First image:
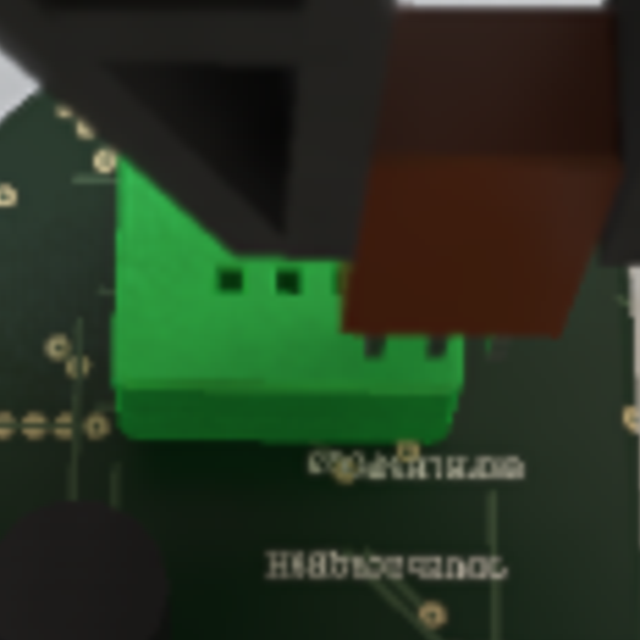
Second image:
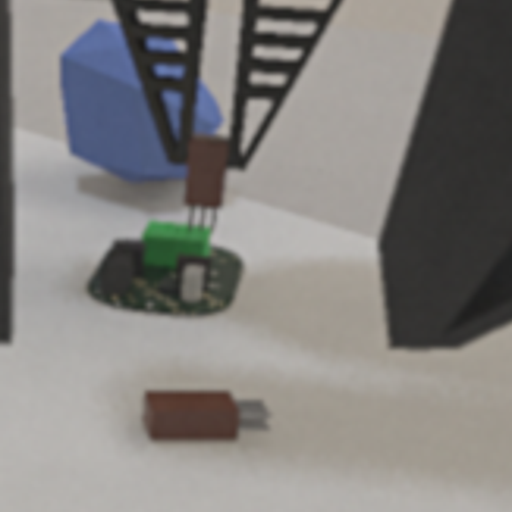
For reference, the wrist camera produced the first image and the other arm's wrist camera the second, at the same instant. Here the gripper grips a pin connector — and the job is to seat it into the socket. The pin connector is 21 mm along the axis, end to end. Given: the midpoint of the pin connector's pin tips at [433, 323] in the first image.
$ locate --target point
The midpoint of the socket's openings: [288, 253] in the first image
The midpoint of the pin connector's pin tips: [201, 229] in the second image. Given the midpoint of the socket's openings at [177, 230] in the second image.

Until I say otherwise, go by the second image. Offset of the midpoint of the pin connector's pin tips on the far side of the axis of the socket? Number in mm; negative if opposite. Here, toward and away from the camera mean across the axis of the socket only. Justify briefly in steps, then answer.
The second image: tip at [201, 229], socket at [177, 230]
The first image: tip at [433, 323], socket at [288, 253]
Let g be the gap along the axis, d the offset away from the second image's camera, and s the offset to the right in the second image
s ≈ 5.6 mm
In the second image it looks 0.6 mm out along the axis: 0.95 g + 0.3 d = 0.6
In the first image it looks -2.4 mm out along the axis: 0.4 g + 0.9 d + 0.16 s = -2.4
Solving: g = 2.1 mm, d = -4.6 mm
=> -4.6
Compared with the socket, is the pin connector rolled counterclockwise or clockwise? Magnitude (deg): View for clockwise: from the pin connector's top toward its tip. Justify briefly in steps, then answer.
Across its tip, its midline runs from [188, 228] to [214, 230]
Matched to the socket, that would run from [188, 228] to [214, 230]
So it's rolled about 0°
=> 0 degrees
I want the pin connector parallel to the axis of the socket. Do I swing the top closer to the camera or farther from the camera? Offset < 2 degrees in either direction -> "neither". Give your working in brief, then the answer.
If it were straight, the pin connector would be seen about 73° from end-on
It's seen about 73° from end-on
Its top leans 73 - 73 = 0°
=> neither
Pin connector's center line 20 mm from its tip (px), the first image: [488, 100]
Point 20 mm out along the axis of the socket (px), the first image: [307, 26]
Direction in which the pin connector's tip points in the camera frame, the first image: [0.01, 0.35, 0.94]
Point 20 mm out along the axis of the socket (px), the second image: [184, 145]
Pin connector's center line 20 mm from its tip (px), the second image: [210, 143]
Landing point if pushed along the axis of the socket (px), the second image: [200, 237]
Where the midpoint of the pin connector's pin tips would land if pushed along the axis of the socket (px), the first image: [429, 340]
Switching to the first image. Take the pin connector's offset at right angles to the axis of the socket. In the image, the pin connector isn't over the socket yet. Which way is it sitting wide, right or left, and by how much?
Right, 6.6 mm
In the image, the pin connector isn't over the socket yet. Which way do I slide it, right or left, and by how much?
Left, 6.6 mm
